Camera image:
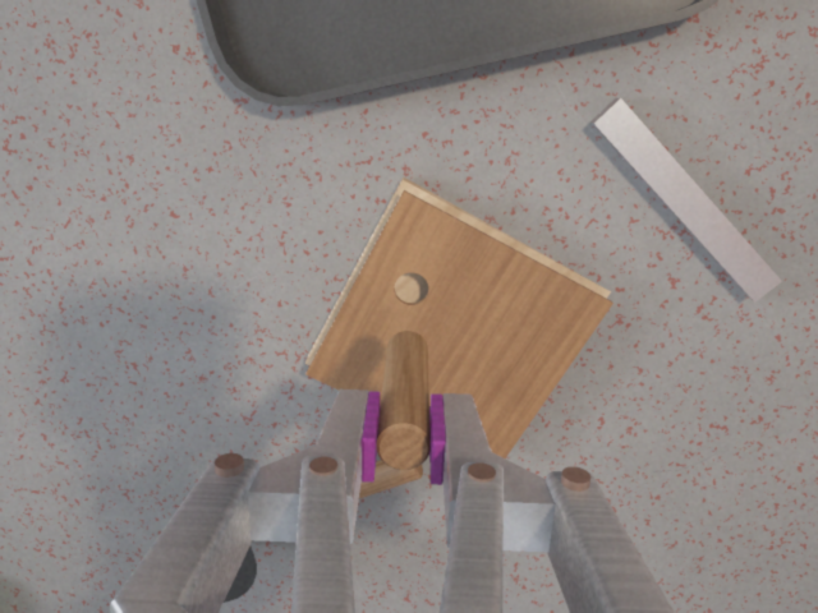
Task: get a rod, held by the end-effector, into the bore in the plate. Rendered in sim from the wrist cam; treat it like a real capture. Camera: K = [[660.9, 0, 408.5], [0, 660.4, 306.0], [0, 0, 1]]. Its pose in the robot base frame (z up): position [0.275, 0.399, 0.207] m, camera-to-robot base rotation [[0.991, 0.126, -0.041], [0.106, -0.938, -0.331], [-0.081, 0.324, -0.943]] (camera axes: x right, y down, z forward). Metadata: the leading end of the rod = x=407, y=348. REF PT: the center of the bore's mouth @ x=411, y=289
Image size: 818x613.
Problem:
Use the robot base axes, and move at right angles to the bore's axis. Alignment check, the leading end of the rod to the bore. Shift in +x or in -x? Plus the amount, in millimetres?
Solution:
0.4 mm +x
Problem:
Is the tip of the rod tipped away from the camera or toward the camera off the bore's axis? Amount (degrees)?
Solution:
0 degrees
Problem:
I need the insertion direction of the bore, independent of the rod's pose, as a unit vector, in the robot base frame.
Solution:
[-0.07, 0.03, -1.00]
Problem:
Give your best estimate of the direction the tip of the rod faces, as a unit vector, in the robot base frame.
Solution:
[-0.07, 0.03, -1.00]
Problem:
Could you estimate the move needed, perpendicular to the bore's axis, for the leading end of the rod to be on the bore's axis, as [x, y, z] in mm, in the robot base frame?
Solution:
[0.4, 2.3, 0.0]
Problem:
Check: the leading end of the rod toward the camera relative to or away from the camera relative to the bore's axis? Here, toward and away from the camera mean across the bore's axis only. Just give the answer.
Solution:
Away
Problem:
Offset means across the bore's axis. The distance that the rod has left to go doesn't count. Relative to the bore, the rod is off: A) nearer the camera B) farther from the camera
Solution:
B
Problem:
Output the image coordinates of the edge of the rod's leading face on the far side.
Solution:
x=406, y=364
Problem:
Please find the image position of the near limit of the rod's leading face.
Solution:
x=408, y=332
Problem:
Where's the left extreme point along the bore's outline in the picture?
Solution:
x=394, y=288
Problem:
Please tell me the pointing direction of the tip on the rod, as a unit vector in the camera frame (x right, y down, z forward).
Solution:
[0.01, -0.36, 0.93]
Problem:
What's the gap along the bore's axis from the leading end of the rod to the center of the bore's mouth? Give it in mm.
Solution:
39.0 mm
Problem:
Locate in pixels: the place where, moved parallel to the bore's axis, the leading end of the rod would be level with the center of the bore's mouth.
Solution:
x=409, y=295
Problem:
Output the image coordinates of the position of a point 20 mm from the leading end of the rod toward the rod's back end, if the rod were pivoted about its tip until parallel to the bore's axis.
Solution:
x=406, y=385
